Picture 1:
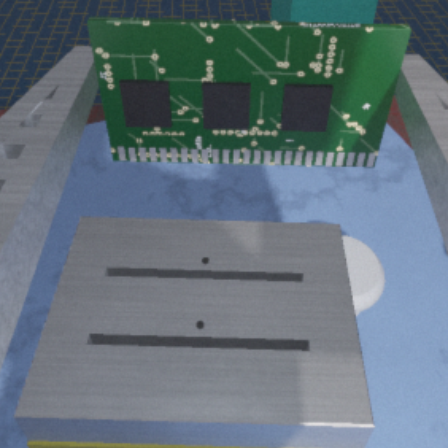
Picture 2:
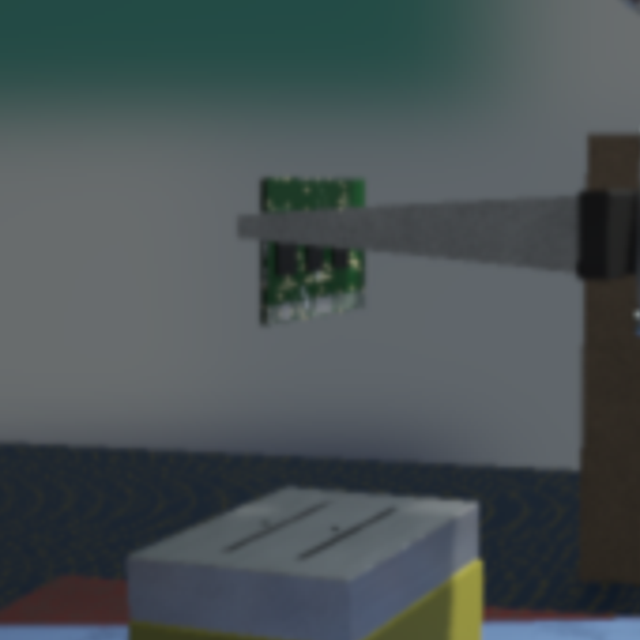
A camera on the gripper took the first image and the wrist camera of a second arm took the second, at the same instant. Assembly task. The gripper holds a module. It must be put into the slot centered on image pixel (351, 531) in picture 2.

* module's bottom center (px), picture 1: [243, 162]
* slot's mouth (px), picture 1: [198, 342]
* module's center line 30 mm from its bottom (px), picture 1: [249, 28]
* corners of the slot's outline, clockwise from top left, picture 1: [89, 333], [309, 340], [310, 350], [86, 344]
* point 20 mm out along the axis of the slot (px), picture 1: [196, 295]
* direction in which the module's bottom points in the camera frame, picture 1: [-0.02, 0.79, 0.62]
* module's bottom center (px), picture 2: [315, 315]
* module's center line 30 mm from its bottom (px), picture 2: [316, 182]
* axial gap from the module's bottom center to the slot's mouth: 47.1 mm
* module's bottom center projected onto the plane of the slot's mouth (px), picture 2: [318, 518]
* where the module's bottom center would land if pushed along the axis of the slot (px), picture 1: [238, 293]
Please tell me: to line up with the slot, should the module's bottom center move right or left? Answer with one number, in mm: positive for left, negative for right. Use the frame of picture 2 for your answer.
-7.5
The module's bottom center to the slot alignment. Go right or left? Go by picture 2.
right
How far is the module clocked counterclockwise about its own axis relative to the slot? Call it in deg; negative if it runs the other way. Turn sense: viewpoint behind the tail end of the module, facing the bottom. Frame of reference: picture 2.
0
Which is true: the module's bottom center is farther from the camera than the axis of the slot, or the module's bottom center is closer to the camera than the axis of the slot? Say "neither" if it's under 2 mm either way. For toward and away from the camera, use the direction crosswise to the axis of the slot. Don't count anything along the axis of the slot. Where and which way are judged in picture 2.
farther
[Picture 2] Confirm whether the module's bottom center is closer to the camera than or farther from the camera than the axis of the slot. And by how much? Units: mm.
farther, 13.7 mm
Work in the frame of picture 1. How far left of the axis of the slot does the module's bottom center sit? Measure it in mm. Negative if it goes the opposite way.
-9.8
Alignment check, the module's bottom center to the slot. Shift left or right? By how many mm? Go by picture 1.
left, 9.8 mm
